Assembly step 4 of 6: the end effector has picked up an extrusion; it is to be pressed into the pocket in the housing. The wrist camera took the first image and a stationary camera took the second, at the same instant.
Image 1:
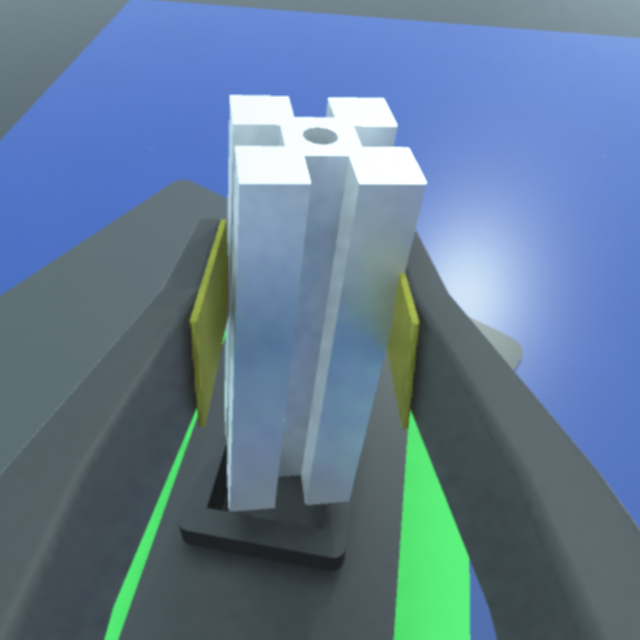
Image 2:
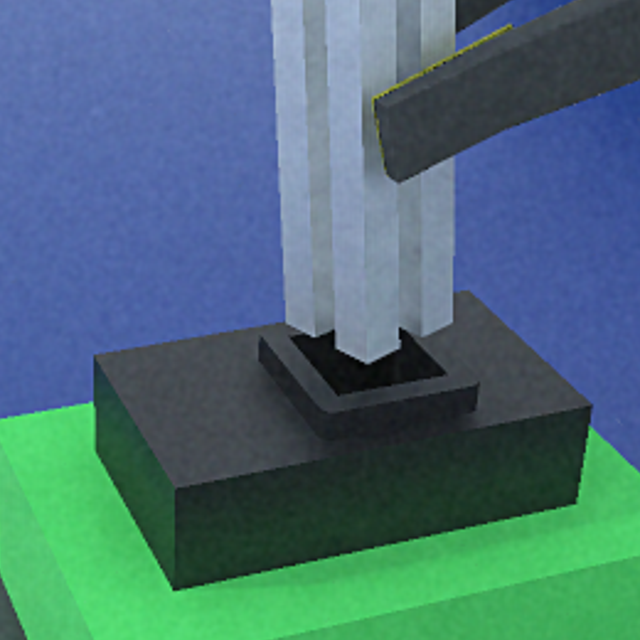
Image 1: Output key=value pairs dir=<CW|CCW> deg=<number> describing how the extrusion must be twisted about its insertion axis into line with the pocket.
dir=CW deg=17.9
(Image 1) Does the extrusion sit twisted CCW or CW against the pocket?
It sits twisted 17.9° CCW.
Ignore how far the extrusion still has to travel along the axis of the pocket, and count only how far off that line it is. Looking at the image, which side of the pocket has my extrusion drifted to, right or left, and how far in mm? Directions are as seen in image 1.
Right, 2.0 mm
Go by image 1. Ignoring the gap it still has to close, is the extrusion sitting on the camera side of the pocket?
Yes
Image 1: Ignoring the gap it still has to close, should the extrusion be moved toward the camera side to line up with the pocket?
No
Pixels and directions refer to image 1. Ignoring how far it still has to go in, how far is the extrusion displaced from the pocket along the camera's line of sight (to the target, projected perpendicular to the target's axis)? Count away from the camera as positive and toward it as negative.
-1.5 mm
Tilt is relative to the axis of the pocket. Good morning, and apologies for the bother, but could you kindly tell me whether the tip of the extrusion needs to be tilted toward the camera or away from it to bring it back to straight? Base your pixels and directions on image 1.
Away
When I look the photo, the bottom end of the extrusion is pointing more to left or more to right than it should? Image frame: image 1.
left
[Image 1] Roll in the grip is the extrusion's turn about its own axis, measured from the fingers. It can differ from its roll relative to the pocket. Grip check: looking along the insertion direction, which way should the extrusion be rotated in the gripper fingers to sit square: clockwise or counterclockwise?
Clockwise
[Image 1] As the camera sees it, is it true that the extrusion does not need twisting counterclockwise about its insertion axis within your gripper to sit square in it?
Yes
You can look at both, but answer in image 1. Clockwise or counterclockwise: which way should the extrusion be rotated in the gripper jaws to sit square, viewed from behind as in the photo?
Clockwise
